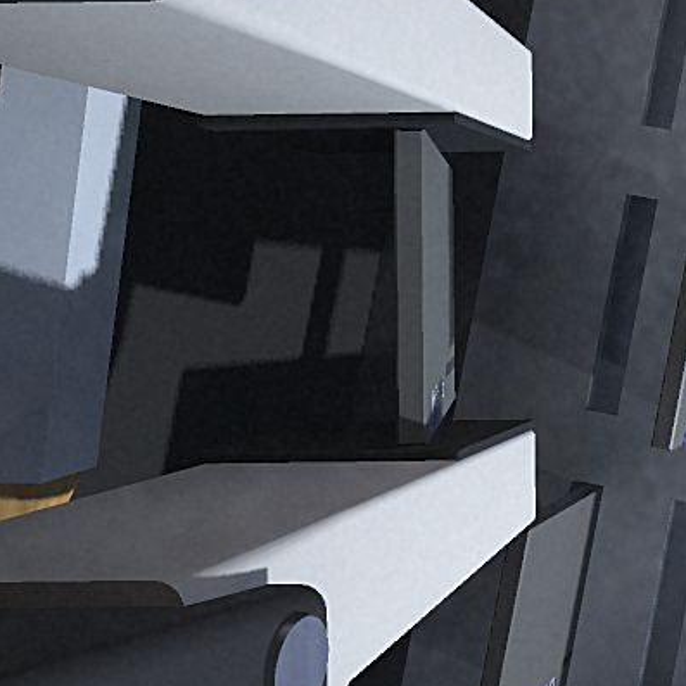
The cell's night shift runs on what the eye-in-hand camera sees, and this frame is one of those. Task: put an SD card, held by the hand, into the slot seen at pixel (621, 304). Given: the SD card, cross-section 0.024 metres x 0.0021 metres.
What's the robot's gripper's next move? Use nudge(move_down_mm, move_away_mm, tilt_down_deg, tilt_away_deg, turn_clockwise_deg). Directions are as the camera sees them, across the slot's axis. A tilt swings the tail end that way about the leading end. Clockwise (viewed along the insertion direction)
nudge(1.9, -15.4, -1, 22, 11)
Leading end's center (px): [443, 284]
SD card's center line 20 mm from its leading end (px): [425, 285]
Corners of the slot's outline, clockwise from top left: [626, 193], [658, 199], [617, 415], [585, 409]
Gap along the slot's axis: 0.012 m
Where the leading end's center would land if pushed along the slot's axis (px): [493, 286]
